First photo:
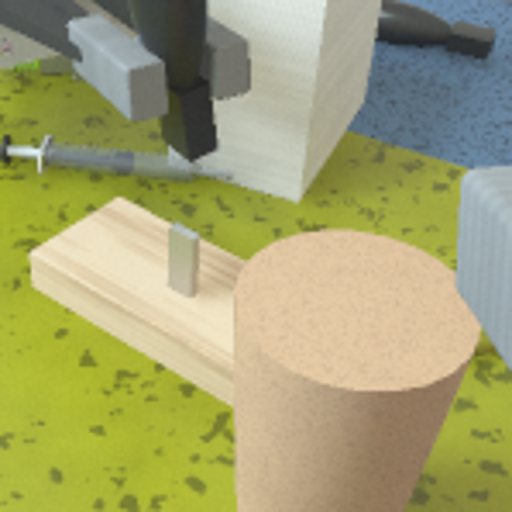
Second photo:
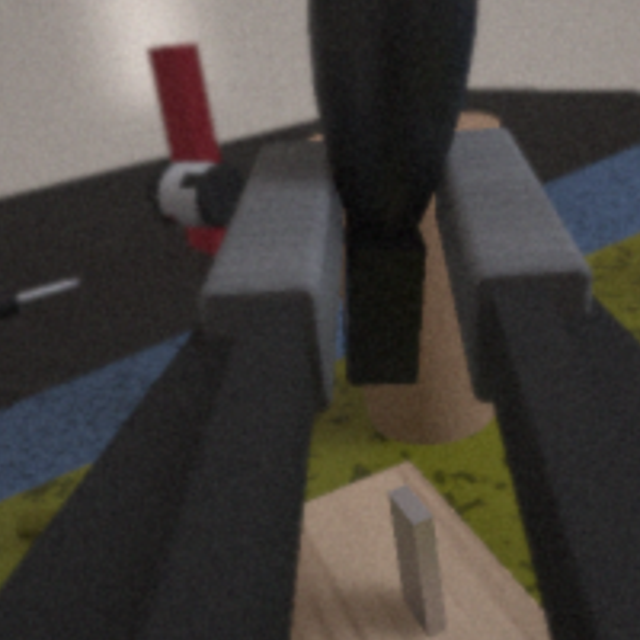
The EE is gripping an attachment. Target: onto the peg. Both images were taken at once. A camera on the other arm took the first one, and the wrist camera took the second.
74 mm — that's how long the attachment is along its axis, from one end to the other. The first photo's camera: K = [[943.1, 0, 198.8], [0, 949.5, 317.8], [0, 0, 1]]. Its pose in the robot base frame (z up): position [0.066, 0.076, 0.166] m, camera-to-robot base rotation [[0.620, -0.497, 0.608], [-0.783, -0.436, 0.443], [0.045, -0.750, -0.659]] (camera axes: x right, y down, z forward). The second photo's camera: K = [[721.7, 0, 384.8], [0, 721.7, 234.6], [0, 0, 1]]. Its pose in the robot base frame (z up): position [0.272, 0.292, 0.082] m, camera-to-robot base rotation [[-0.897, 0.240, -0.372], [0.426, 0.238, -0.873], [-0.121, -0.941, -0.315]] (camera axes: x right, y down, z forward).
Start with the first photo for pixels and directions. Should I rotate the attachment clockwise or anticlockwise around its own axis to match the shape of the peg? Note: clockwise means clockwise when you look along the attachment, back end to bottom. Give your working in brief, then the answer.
Across its bottom, its midline runs from [175, 151] to [205, 138]
Matched to the peg, that would run from [179, 153] to [201, 136]
So it's rolled about 20° clockwise
So: Anticlockwise
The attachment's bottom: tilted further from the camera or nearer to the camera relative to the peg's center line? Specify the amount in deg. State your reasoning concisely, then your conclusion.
Bottom at [190, 145]
30 mm back along its center line: [174, 39]
If it were straight, that would be at [195, 38]
The difference has a component of 0.7 px nearer to the camera
At about 1.8 px/mm, that's 0.7 / 1.8 = 0.4 mm
Its back end leans asin(0.4 / 30) = 1° that way, so its bottom points further from the camera
So: 1° further
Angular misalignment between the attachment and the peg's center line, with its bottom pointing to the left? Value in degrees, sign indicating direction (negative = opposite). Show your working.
Bottom at [190, 145]
30 mm back along its center line: [174, 39]
If it were straight, that would be at [195, 38]
The difference has a component of 21.1 px to the left
At about 4.08 px/mm, that's 21.1 / 4.08 = 5.2 mm
Its back end leans asin(5.2 / 30) = 10° that way, so its bottom points to the right
So: -10
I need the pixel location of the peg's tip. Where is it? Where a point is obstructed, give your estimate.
[184, 231]
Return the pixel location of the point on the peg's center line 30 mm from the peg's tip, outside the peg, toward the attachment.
[188, 137]
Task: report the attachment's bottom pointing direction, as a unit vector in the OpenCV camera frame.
[0.13, 0.74, 0.66]
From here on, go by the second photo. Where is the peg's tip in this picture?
[409, 503]
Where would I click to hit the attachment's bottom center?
[378, 356]
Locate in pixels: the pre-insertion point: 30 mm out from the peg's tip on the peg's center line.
[386, 325]
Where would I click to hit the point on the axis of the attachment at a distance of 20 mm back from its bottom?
[383, 221]
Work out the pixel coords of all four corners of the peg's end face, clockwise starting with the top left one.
[387, 492], [406, 484], [433, 516], [413, 524]
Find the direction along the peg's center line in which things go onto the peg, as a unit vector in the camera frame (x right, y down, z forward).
[0.12, 0.94, 0.32]
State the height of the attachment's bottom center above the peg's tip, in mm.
26.4
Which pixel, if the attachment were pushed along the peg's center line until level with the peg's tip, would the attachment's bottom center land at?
[400, 512]
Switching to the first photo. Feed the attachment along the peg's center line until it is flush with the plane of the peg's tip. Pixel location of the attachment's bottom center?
[186, 226]
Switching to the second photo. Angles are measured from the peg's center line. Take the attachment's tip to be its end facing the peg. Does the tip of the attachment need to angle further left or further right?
Further right
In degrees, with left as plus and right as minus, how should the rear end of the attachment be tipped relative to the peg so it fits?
+9°
